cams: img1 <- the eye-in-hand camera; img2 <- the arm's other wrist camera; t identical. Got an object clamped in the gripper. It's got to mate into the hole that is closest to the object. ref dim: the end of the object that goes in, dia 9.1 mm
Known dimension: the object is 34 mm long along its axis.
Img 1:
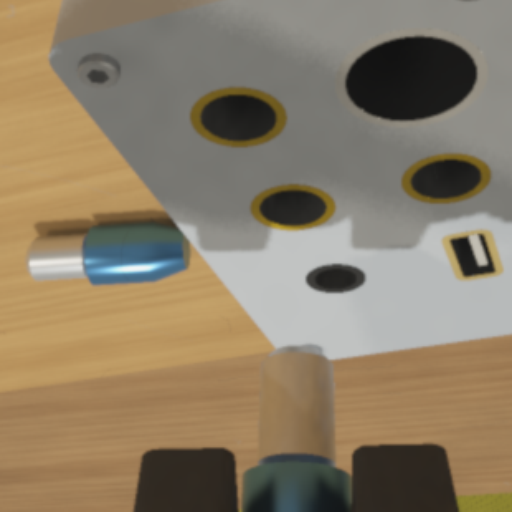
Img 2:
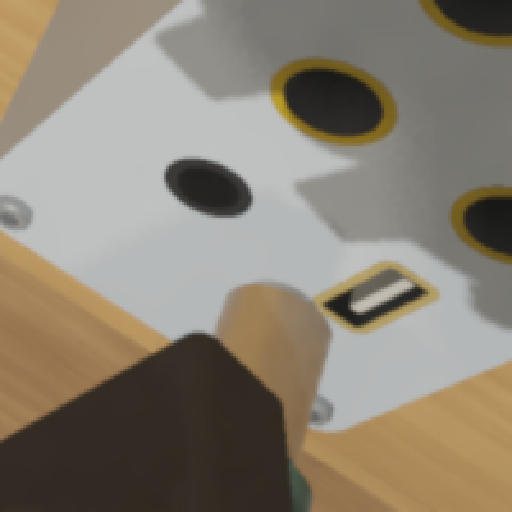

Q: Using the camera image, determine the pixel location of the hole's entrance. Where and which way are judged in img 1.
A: (292, 208)
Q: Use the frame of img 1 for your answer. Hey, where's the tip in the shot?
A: (297, 355)
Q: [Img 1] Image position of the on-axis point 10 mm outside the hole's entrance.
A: (294, 272)
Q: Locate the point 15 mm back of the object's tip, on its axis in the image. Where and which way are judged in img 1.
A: (296, 487)
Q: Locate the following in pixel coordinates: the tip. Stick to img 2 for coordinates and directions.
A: (282, 304)
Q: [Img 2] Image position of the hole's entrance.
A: (332, 102)
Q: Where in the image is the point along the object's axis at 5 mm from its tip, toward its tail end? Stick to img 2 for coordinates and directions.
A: (265, 360)
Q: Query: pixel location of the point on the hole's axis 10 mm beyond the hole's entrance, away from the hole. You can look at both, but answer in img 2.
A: (310, 190)
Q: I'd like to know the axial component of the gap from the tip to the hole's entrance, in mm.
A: 21.2 mm
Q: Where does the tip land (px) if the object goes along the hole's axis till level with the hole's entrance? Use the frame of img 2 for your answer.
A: (332, 103)
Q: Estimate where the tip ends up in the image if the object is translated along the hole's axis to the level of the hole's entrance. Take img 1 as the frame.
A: (293, 208)
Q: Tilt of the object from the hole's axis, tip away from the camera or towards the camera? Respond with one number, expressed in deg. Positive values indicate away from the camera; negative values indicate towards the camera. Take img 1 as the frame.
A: -2
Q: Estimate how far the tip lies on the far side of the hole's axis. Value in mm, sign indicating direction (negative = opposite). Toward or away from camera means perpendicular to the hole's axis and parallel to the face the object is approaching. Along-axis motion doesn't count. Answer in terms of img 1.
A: +0.1
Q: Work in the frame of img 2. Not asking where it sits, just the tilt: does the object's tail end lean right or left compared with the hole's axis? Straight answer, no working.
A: left
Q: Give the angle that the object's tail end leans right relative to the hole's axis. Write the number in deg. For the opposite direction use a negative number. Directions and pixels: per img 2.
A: -3
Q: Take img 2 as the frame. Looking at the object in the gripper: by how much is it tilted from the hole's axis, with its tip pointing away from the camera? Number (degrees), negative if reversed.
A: 0
